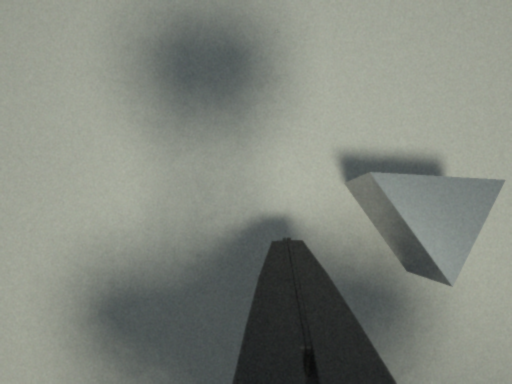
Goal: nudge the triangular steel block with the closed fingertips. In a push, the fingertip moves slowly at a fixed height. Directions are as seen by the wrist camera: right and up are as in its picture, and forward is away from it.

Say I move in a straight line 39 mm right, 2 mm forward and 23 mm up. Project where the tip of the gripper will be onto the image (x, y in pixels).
(392, 189)

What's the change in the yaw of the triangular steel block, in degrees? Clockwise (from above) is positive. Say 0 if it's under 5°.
23
